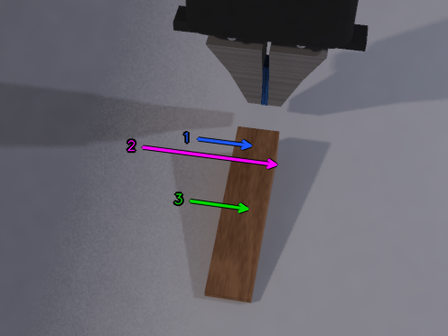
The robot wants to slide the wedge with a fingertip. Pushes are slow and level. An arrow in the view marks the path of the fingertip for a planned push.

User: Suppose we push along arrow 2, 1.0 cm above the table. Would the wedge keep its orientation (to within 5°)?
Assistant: No.
